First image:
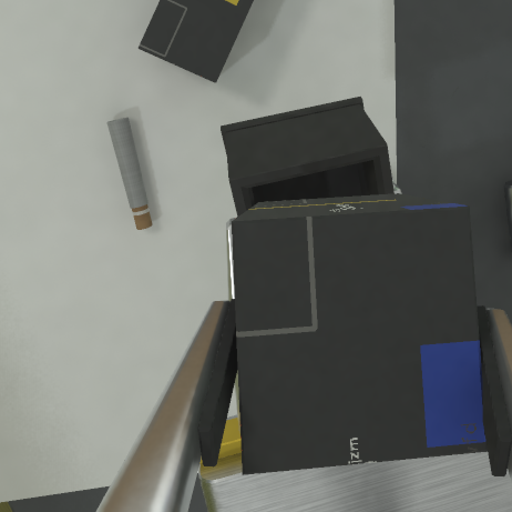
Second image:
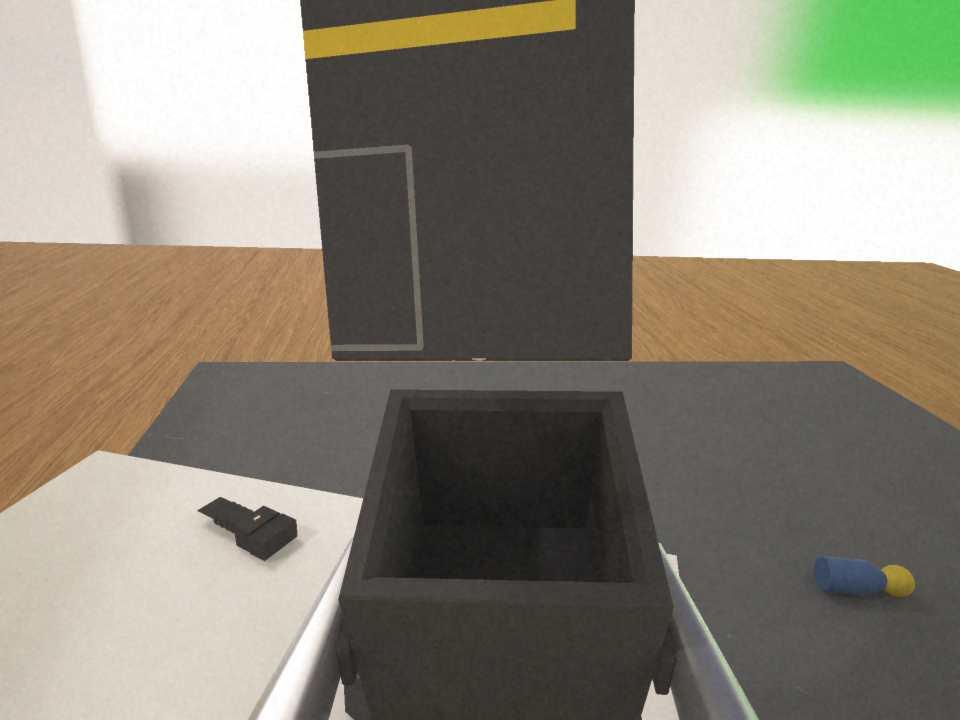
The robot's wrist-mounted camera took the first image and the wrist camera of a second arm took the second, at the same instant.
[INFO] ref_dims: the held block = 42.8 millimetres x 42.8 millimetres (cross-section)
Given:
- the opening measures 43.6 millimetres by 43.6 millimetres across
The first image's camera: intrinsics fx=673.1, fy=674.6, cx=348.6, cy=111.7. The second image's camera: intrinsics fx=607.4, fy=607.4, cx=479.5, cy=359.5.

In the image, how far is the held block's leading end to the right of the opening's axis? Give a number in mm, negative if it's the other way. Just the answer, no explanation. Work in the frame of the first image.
-0.5
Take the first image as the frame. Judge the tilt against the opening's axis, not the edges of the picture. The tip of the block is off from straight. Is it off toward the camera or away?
away
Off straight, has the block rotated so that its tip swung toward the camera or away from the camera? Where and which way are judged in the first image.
Away from the camera
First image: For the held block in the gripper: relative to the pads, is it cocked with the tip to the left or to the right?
left
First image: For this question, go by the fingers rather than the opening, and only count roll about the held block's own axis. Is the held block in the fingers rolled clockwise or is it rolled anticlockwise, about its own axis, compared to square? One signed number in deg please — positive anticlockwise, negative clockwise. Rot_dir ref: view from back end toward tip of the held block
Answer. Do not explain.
4.9
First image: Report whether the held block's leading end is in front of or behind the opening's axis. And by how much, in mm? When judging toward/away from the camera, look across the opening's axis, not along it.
4.5 mm in front
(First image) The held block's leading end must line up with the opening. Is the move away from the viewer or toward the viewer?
away
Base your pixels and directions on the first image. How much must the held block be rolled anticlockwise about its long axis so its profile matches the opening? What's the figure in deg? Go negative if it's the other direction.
8.8
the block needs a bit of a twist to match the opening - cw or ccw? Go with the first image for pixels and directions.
ccw
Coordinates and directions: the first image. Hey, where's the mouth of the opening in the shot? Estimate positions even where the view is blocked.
x=322, y=232
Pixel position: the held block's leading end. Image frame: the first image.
x=333, y=268
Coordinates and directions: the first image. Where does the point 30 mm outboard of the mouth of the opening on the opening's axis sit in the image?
x=338, y=279
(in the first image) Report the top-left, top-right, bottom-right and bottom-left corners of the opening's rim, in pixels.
x=248, y=190, x=374, y=162, x=391, y=270, x=272, y=299
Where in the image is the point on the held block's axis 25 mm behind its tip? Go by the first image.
x=338, y=281
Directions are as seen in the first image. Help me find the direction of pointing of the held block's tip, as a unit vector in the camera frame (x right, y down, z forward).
[-0.08, 0.09, 0.99]
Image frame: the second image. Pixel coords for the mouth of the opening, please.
x=504, y=476
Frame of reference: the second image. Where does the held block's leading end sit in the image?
x=500, y=336
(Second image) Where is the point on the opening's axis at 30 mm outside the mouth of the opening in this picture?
x=505, y=352
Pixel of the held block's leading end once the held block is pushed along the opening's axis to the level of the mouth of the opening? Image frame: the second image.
x=500, y=460
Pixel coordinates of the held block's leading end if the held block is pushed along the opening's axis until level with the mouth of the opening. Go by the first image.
x=317, y=221
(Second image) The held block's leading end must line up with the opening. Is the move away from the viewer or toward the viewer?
toward
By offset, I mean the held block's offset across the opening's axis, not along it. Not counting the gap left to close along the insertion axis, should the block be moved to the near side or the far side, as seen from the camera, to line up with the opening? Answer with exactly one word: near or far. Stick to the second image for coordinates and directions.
near
